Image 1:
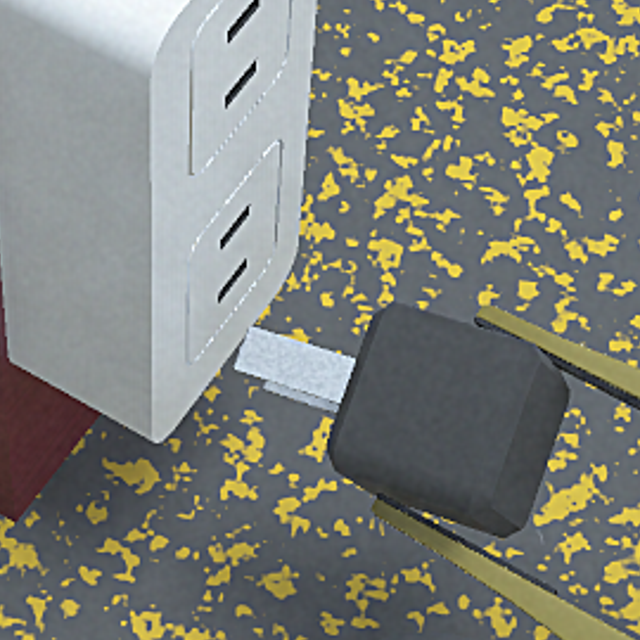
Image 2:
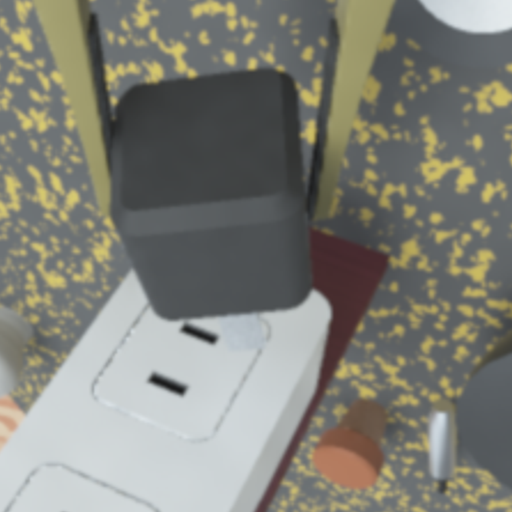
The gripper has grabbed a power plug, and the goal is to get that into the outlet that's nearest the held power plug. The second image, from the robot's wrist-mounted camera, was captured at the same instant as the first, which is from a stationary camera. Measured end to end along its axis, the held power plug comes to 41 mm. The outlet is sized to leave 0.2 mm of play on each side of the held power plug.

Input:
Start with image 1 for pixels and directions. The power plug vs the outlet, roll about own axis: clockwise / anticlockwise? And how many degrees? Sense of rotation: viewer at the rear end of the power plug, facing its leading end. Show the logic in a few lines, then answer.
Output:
Across its leading end, its midline runs from (248, 379) to (264, 337)
Matched to the outlet, that would run from (246, 375) to (266, 341)
So it's rolled about 26° anticlockwise
Final answer: 26° anticlockwise

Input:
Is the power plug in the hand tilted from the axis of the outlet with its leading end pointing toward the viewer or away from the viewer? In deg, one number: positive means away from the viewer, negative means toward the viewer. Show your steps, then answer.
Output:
If it were straight, the power plug would be seen about 75° from end-on
It's seen about 68° from end-on
Its rear end leans 75 - 68 = 7° toward the viewer, so its leading end points away from the viewer
Final answer: 7
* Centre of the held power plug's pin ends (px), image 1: (256, 358)
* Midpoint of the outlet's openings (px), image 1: (233, 254)
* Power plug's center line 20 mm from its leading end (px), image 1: (387, 400)
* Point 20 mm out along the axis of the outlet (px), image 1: (357, 319)
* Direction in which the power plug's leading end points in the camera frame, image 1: [-0.87, -0.26, 0.43]
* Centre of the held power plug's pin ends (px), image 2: (245, 315)
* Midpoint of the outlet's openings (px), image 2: (184, 358)
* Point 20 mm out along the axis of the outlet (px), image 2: (178, 284)
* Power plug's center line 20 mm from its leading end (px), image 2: (228, 243)
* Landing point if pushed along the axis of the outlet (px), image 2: (244, 348)
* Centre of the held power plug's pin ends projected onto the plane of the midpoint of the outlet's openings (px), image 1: (198, 326)
